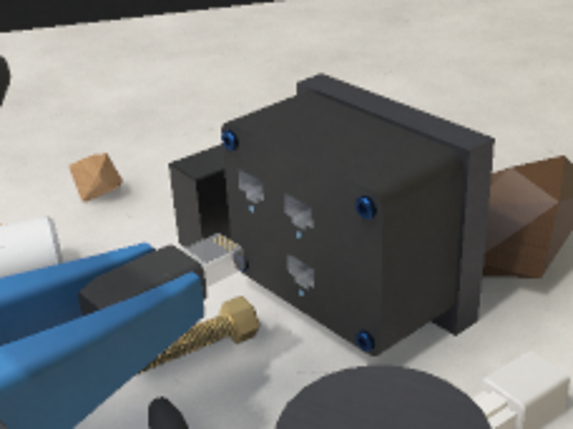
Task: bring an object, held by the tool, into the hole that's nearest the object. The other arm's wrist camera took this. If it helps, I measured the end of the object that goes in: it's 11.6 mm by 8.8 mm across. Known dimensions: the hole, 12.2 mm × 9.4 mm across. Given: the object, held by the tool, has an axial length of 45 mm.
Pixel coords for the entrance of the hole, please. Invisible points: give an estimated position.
x=298, y=210
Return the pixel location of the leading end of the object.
x=232, y=249
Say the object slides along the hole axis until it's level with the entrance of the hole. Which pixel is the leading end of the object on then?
x=300, y=216
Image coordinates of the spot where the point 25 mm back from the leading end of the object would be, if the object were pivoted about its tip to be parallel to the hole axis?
x=158, y=286
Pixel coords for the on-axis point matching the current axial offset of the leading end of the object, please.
x=230, y=243
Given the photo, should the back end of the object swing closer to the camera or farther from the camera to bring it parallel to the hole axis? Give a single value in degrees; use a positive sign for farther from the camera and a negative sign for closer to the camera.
-1
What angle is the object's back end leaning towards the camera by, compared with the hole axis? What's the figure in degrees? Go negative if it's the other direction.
-1
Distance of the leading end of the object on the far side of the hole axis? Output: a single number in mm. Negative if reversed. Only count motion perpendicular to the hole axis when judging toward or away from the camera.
0.5
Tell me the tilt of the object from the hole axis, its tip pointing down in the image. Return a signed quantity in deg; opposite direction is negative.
0
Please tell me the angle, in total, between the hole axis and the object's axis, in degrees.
1 degree
